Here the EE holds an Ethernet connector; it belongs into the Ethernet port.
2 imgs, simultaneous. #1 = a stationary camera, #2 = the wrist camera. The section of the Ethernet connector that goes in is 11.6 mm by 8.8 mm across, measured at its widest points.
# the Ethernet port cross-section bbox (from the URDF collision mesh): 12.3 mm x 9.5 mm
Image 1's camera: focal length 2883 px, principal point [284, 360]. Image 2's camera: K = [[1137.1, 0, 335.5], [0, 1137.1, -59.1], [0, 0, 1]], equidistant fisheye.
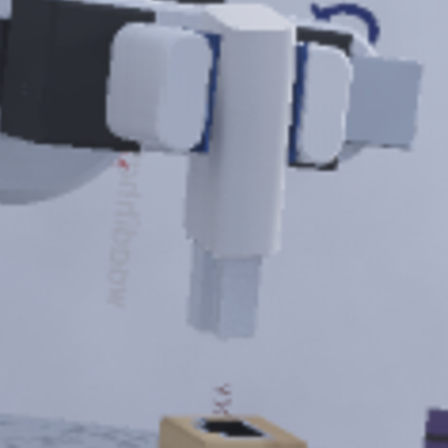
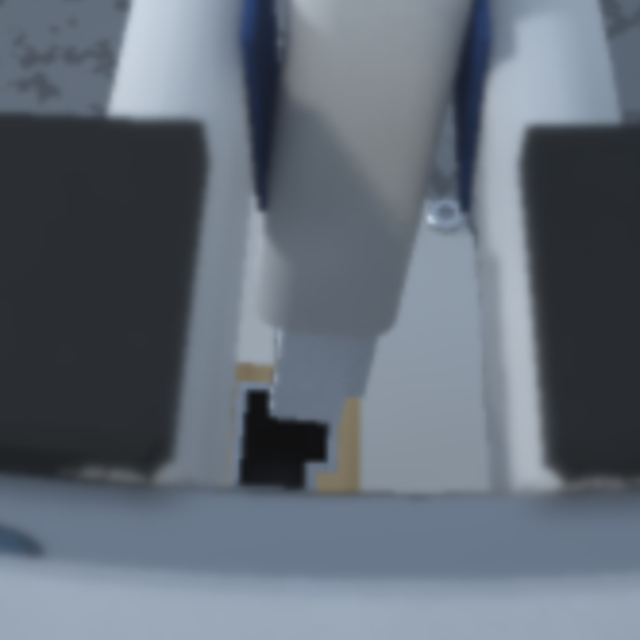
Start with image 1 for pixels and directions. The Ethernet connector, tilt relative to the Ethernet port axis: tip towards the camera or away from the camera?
Away

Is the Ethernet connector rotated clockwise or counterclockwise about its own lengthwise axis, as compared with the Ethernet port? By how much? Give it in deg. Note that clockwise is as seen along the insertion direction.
0.0°

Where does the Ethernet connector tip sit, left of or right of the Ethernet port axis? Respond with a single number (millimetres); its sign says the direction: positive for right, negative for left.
-4

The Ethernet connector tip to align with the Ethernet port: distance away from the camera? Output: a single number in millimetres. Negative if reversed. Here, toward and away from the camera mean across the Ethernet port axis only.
0

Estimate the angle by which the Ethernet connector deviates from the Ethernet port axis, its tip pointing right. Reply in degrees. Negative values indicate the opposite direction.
1.4
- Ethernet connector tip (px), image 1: [222, 326]
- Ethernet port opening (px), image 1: [234, 428]
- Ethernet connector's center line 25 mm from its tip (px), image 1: [234, 183]
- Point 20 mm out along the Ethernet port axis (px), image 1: [247, 311]
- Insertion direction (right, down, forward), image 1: [-0.11, 0.98, 0.18]
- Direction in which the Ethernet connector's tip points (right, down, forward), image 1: [-0.09, 0.93, 0.37]
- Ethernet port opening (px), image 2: [275, 438]
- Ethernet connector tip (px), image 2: [306, 374]
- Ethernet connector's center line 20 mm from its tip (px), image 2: [333, 228]
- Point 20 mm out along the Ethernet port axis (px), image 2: [271, 346]
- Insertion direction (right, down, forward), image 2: [-0.02, 0.78, 0.62]
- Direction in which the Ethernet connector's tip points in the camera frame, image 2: [-0.13, 0.87, 0.48]
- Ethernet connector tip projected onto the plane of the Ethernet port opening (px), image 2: [306, 450]
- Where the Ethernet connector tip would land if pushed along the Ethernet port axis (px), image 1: [211, 426]
